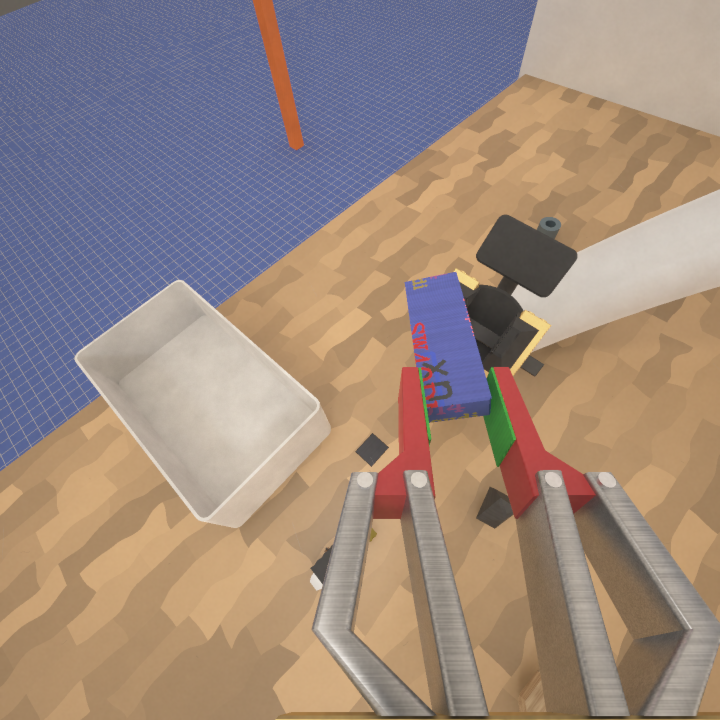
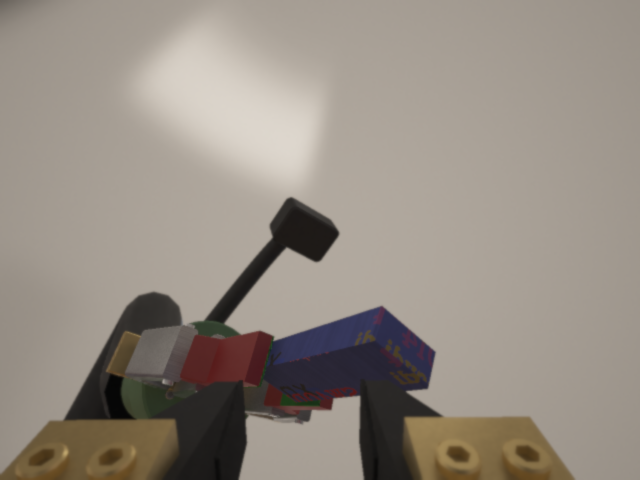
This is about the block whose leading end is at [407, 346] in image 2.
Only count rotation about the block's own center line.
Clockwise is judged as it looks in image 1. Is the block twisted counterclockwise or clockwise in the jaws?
Counterclockwise

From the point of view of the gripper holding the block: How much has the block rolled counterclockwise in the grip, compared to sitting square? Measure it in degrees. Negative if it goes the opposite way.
14

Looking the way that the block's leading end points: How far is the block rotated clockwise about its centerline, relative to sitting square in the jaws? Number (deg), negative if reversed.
-14

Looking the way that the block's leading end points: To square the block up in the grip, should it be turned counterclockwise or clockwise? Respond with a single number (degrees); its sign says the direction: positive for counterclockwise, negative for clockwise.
-14
